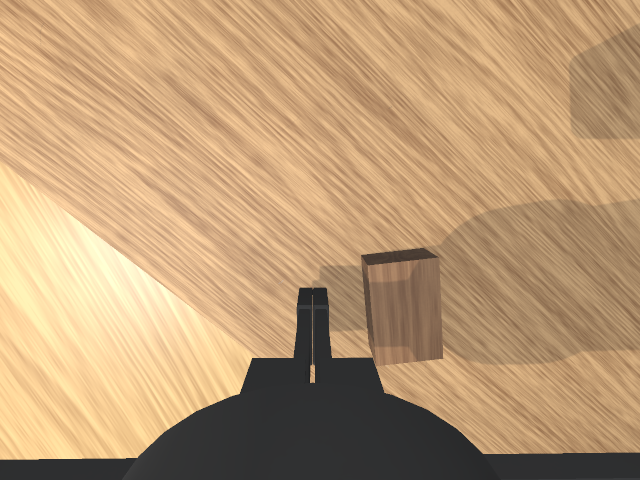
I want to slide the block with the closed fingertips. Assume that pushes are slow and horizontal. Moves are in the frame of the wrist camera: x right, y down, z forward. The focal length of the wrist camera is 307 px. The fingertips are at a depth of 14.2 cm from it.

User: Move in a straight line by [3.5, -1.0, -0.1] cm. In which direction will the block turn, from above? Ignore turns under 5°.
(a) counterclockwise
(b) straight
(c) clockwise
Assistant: c
